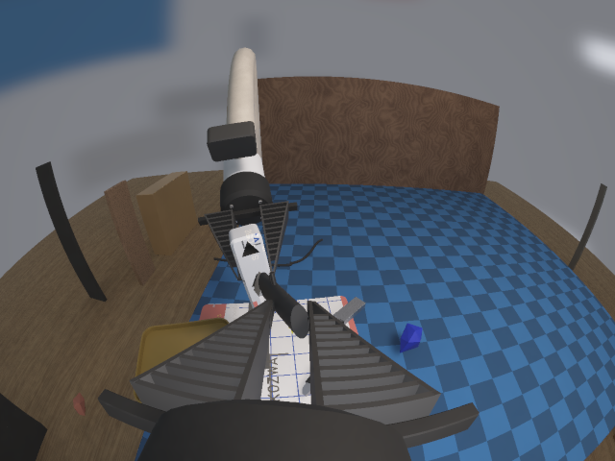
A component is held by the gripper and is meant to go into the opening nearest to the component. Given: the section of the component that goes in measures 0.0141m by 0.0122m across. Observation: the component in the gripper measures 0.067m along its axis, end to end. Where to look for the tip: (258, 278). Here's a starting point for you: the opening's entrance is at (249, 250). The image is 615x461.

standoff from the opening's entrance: 0.0435 m
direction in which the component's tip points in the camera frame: [-0.47, -0.14, 0.87]
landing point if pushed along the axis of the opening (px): (248, 247)
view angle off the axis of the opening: 33 deg
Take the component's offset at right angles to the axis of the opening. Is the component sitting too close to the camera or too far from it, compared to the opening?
Too close
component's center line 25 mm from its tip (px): (270, 291)
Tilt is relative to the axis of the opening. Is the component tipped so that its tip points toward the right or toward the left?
Its tip points toward the left.
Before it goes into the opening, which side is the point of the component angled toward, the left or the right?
It's angled toward the left.
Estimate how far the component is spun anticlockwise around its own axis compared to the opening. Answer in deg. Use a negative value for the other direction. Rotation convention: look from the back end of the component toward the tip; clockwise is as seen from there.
-4
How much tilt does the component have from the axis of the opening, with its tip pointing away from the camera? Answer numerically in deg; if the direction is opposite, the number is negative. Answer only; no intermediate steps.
17
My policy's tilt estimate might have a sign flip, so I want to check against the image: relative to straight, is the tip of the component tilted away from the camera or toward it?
The tip is tilted away from the camera.
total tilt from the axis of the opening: 19 deg
